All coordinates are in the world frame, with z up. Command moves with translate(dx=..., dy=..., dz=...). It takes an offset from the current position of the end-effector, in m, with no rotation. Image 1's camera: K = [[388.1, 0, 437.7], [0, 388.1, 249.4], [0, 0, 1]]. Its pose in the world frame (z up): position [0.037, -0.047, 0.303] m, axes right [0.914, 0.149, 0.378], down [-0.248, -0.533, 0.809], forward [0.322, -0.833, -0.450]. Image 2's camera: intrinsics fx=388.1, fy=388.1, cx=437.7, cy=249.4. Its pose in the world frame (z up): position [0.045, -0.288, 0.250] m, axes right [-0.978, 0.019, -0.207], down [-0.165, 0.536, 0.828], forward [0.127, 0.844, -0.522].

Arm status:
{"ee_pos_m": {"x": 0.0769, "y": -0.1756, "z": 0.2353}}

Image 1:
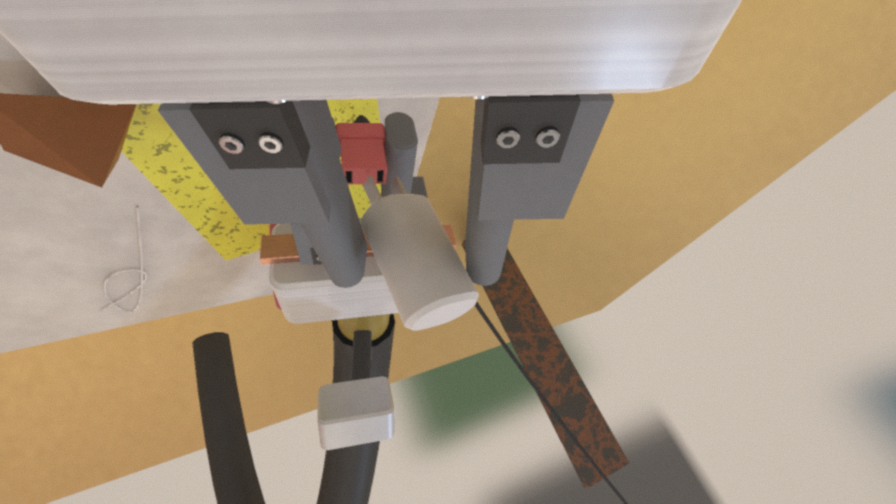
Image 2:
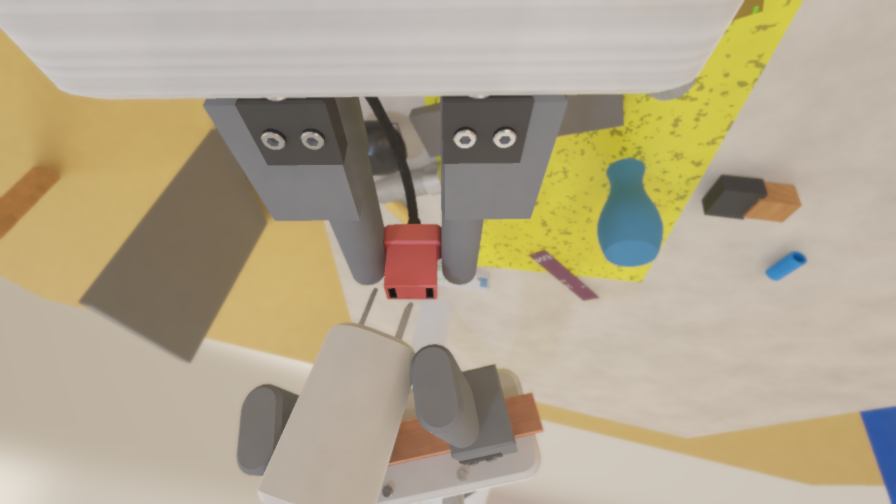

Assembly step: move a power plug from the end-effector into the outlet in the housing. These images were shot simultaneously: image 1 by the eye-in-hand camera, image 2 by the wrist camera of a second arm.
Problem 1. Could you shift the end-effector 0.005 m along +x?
translate(dx=0.0050, dy=0.0000, dz=0.0000)
